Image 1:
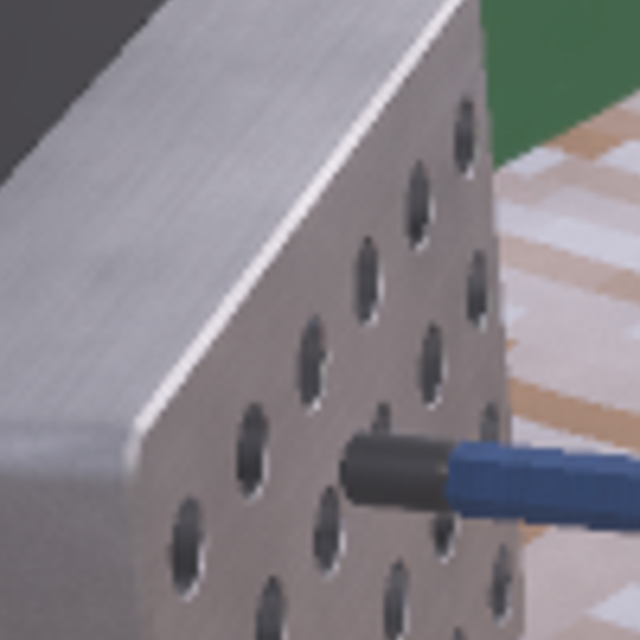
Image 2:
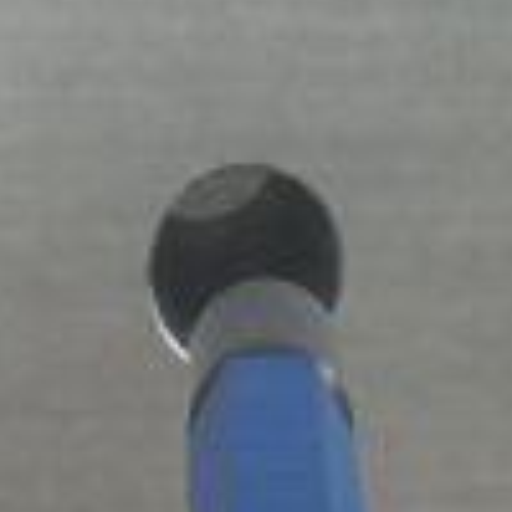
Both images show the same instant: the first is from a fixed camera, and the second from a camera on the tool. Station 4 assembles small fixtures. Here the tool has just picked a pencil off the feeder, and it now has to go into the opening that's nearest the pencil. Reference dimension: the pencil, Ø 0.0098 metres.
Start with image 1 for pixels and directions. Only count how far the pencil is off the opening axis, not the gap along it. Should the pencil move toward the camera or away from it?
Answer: toward
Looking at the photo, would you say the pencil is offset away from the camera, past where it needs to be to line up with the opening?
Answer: Yes
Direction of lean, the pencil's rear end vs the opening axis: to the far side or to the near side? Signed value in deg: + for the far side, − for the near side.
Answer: -4.0
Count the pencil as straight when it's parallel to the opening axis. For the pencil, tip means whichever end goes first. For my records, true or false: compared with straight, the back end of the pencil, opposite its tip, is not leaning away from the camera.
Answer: True
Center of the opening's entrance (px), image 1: [253, 451]
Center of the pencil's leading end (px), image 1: [350, 467]
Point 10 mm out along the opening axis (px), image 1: [326, 455]
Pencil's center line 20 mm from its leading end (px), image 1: [496, 481]
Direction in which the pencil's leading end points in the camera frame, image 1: [-0.95, -0.08, 0.30]
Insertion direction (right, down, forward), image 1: [-0.97, -0.05, 0.23]
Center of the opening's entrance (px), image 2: [246, 274]
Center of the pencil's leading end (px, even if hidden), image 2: [265, 359]
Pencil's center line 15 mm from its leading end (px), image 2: [270, 436]
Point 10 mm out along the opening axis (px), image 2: [261, 319]
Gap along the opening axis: 13.1 mm
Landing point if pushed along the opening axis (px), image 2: [245, 298]
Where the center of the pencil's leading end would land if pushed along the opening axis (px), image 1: [254, 461]
